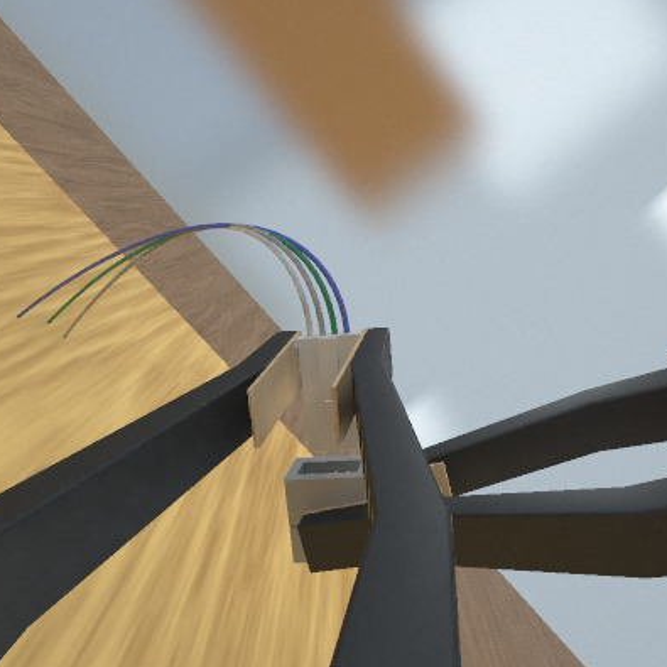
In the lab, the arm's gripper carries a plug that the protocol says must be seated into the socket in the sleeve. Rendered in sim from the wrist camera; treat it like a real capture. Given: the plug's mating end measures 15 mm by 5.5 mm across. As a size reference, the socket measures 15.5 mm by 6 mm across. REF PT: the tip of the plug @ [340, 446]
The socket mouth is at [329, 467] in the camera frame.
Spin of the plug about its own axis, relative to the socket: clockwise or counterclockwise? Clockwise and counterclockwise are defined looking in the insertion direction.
counterclockwise

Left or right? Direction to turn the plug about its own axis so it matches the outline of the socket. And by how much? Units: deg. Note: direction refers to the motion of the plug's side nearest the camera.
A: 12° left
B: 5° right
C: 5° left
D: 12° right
C

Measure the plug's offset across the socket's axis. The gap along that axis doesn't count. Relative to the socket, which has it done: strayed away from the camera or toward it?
toward

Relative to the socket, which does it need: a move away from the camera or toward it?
away

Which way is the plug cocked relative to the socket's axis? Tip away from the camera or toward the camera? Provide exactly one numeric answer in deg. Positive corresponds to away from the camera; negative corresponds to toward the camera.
-7

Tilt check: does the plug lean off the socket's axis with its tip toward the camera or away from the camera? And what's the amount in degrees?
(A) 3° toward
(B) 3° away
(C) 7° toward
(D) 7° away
C

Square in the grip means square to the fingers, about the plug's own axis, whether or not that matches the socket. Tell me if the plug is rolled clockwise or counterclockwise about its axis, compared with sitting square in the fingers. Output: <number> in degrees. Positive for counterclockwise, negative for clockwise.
5
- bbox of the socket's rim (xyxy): [296, 459, 361, 474]
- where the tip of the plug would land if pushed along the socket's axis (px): [342, 468]
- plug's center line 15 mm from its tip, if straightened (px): [334, 391]
